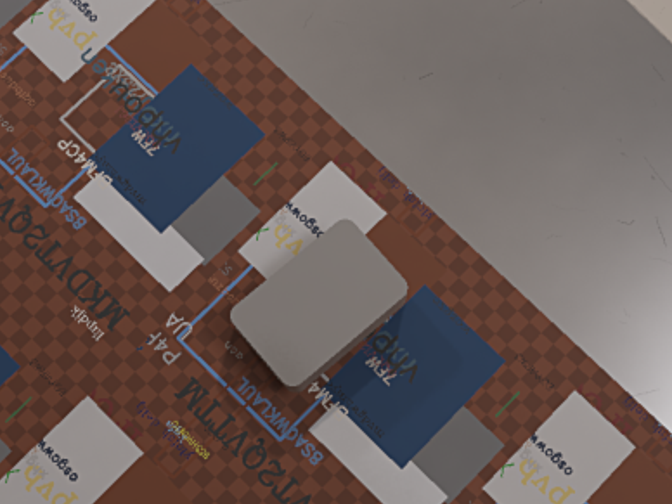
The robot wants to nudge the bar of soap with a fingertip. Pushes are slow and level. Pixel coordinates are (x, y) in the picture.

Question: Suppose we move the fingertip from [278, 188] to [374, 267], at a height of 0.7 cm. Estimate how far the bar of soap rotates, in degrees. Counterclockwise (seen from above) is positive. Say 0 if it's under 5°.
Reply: -37
